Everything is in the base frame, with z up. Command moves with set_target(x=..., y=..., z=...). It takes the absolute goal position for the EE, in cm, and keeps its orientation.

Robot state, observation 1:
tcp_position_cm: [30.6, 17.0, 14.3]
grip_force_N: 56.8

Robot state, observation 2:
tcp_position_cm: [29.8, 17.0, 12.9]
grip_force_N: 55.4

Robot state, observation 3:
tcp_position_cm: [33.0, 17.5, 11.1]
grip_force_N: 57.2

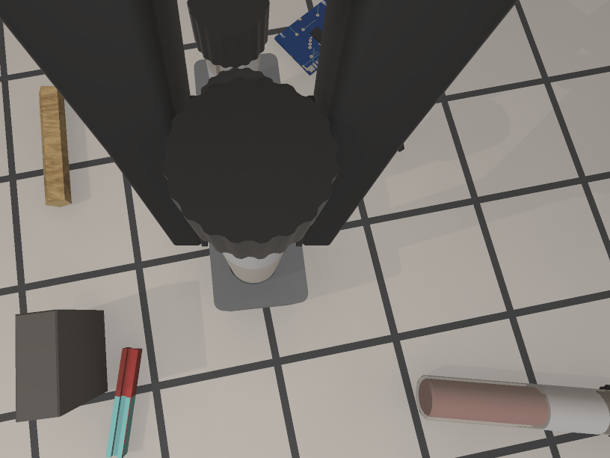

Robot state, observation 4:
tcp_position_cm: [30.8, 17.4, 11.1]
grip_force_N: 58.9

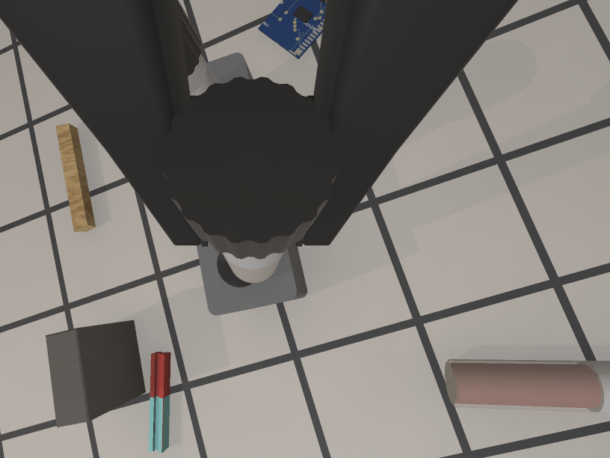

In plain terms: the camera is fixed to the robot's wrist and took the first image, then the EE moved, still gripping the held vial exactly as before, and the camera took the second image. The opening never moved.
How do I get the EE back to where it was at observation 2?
set_target(x=29.8, y=17.0, z=12.9)
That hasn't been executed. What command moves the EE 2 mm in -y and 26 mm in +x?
set_target(x=33.4, y=17.2, z=11.1)
